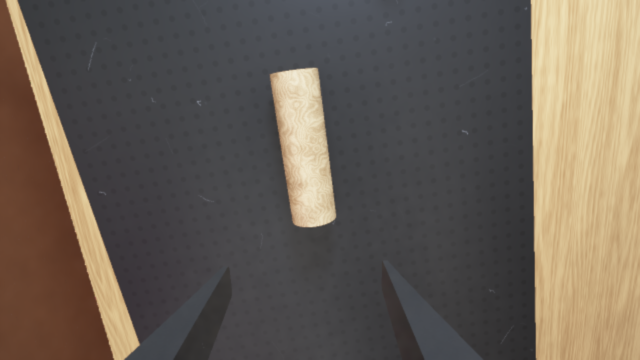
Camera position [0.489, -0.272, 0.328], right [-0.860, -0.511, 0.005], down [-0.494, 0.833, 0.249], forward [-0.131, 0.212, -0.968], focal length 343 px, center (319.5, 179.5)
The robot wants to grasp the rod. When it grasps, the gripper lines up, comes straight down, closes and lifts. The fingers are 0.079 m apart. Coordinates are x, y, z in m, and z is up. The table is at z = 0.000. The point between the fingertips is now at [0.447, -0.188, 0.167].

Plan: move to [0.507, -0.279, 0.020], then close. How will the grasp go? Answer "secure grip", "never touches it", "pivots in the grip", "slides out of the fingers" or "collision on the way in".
secure grip

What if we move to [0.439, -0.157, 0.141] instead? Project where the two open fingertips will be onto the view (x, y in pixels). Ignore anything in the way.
[229, 301] and [357, 297]

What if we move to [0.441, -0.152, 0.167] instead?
[210, 335] and [354, 330]

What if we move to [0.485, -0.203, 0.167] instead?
[176, 221] and [334, 215]

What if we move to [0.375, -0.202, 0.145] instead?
[356, 296] and [487, 291]

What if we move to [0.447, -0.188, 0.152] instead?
[237, 265] and [376, 260]

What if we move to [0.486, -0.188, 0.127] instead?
[190, 216] and [316, 211]

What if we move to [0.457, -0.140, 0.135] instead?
[194, 302] and [317, 298]

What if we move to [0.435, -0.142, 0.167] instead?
[211, 352] and [353, 347]
